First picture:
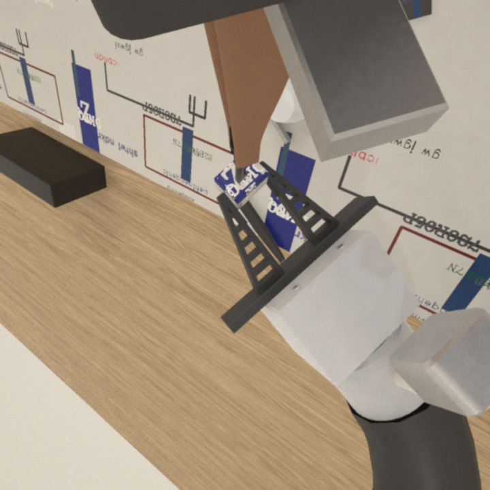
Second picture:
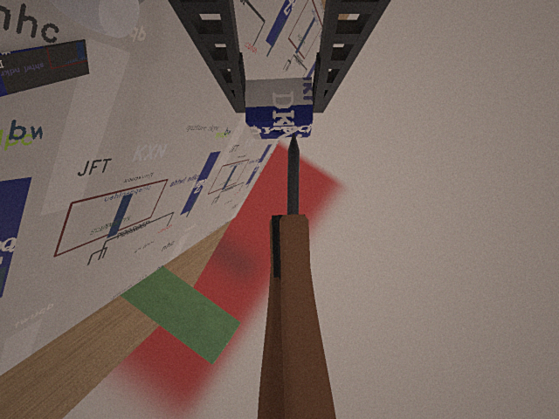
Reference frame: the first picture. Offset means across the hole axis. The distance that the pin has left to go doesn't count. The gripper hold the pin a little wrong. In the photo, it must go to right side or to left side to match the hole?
Right side
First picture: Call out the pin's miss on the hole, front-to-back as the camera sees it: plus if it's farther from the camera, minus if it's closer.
-6.6 mm
